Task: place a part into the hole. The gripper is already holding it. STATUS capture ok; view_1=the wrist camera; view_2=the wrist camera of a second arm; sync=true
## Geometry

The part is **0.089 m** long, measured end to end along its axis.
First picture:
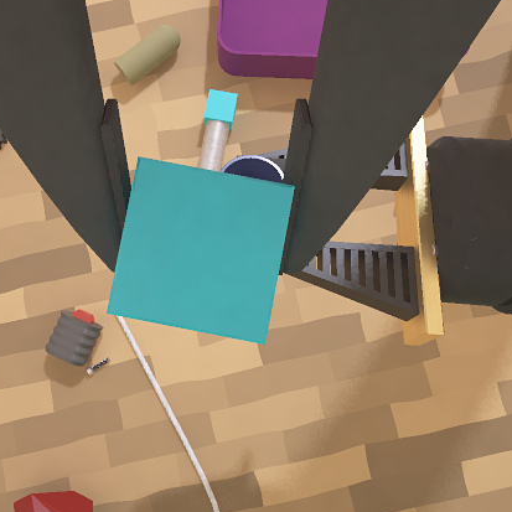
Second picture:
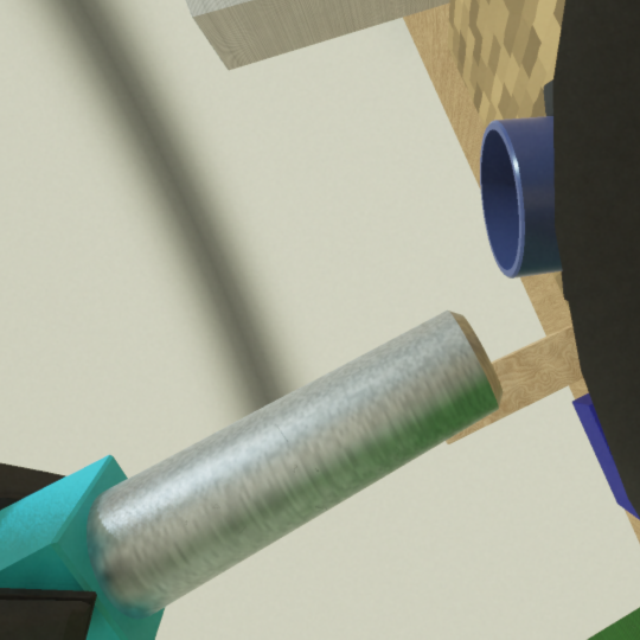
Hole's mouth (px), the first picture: (251, 185)
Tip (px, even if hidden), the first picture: (206, 254)
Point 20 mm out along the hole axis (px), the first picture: (257, 156)
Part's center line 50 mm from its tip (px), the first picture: (204, 252)
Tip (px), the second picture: (481, 353)
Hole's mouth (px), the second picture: (498, 200)
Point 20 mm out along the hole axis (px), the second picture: (372, 213)
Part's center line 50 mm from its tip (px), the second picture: (214, 503)
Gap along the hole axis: 2.8 mm
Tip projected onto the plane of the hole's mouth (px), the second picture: (496, 351)
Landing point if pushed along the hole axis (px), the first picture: (206, 256)

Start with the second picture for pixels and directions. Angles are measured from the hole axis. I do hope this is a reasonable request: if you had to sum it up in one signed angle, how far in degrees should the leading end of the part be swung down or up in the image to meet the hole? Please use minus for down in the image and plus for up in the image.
-19°

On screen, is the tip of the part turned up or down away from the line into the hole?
up

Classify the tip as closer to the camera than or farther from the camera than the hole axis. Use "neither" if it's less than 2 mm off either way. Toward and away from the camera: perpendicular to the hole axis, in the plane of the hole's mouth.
Farther

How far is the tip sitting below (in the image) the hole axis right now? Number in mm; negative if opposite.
25.8

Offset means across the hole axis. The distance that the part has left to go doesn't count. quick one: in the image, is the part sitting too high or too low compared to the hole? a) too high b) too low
b

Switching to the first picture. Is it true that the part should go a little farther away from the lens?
Yes

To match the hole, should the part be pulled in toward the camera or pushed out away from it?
Pushed out

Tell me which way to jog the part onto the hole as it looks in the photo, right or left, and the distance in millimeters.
Right, 12.7 millimeters
